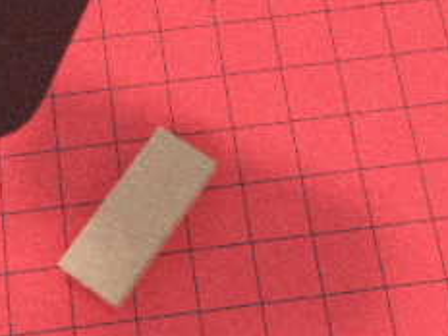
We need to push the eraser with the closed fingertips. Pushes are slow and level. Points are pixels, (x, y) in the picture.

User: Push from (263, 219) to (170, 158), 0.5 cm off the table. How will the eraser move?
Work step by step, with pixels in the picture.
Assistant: In the picture, it goes mostly left.
The center of mass is at (139, 217).
The push's line passes above the center of mass.
Pushing left, above the center of mass, turns it counterclockwise.
Answer: It slides, and turns counterclockwise by about 40° (seen from above).
